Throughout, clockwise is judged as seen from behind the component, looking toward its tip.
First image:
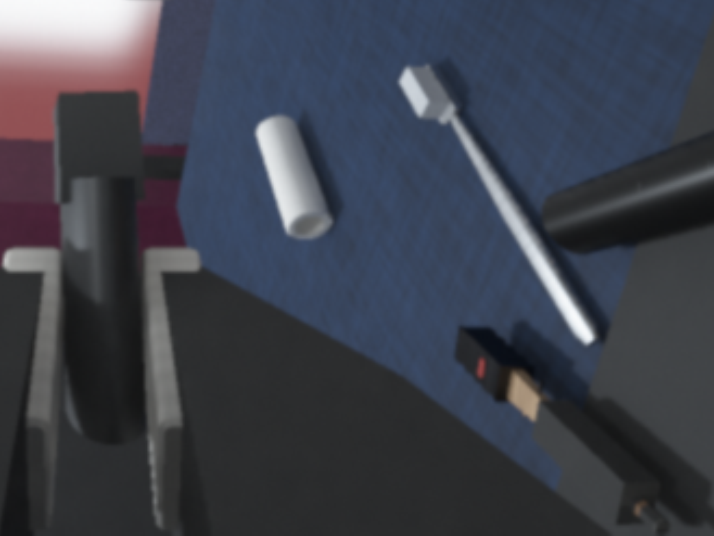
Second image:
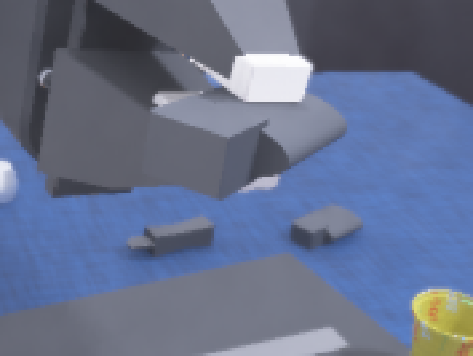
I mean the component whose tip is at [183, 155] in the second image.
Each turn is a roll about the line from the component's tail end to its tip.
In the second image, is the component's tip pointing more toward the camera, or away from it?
toward
